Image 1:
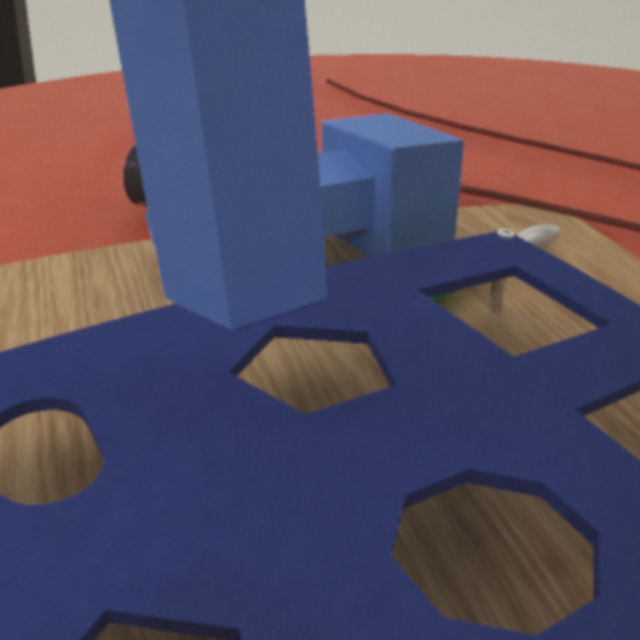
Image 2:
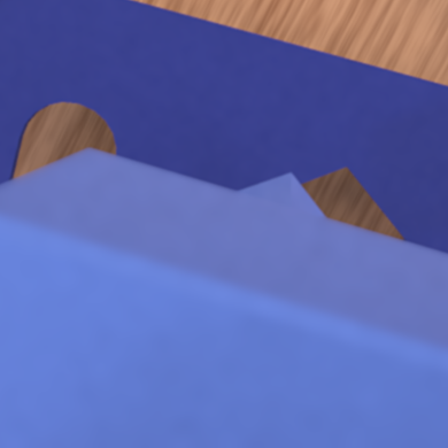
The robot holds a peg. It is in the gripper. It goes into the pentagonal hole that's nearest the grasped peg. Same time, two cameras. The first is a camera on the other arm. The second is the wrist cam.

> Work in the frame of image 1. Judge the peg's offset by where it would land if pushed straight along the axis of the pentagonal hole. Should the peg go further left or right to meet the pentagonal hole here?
right

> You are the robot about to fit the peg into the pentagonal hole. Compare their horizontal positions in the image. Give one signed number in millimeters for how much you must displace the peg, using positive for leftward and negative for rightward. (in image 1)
-14.1 mm

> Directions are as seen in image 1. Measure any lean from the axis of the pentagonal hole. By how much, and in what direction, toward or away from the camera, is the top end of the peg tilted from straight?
2° toward the camera

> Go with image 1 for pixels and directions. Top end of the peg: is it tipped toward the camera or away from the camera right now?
toward

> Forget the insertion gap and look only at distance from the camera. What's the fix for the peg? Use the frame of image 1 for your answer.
Move it away from the camera.

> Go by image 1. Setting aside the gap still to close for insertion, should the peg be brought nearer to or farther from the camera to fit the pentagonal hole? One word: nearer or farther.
farther

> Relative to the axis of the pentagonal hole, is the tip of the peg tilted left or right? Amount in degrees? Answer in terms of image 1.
right, 4 degrees

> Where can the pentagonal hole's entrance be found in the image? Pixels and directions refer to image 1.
(314, 362)

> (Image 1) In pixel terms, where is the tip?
(249, 289)

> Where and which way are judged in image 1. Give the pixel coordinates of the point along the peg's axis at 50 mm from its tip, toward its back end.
(219, 51)

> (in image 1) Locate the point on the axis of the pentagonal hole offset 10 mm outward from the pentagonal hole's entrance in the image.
(315, 325)

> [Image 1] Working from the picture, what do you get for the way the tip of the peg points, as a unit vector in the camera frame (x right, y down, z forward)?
[0.12, 0.76, 0.64]

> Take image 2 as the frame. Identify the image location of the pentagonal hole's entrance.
(323, 246)

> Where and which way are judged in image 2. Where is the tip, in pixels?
(267, 250)

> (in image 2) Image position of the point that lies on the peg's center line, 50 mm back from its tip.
(258, 327)

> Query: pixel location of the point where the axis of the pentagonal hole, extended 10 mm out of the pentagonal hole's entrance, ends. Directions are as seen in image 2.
(329, 257)

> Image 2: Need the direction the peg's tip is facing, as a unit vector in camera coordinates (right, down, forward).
[0.06, -0.11, 0.99]

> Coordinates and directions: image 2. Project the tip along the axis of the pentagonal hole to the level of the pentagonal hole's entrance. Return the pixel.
(262, 227)

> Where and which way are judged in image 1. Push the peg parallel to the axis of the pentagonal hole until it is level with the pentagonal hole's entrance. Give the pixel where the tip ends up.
(253, 378)
